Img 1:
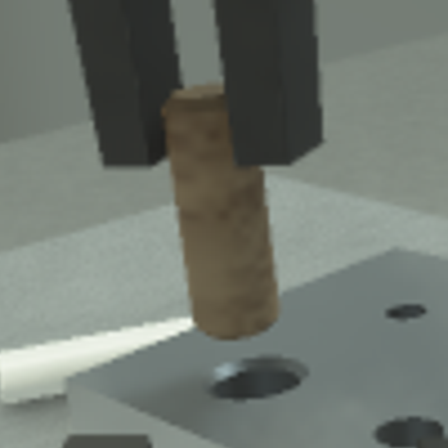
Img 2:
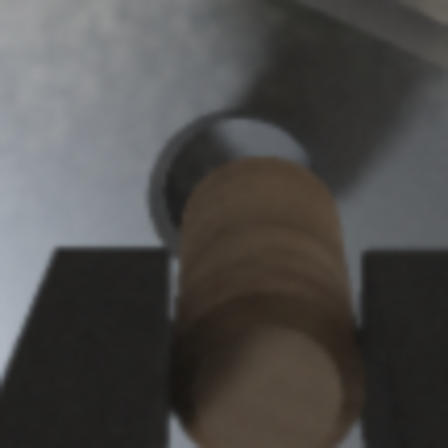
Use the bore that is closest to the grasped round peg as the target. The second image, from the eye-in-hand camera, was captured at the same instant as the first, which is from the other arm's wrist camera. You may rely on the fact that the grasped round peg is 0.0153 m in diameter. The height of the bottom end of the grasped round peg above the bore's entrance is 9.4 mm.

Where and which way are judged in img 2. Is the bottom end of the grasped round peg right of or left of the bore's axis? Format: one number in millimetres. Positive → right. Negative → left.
1.9

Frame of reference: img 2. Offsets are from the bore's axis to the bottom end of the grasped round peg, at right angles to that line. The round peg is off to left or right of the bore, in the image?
Right

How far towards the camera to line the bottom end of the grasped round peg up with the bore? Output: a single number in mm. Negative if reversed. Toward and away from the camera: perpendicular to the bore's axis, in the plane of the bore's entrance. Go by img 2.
-0.1
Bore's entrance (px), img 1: [254, 377]
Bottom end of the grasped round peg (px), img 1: [238, 328]
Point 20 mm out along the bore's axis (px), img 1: [240, 270]
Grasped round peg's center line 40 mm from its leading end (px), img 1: [207, 100]
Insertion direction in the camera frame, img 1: [0.13, 0.92, 0.37]
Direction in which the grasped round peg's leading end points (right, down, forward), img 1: [0.13, 0.92, 0.37]
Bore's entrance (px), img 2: [241, 197]
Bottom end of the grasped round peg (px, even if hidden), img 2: [260, 224]
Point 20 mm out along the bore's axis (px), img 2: [241, 262]
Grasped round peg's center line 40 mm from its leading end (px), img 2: [266, 385]
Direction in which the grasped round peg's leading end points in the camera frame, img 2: [0.03, -0.27, 0.96]
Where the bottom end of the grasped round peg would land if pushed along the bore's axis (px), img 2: [259, 196]
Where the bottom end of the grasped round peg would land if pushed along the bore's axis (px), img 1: [244, 377]

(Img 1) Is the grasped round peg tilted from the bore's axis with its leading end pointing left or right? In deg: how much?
0°
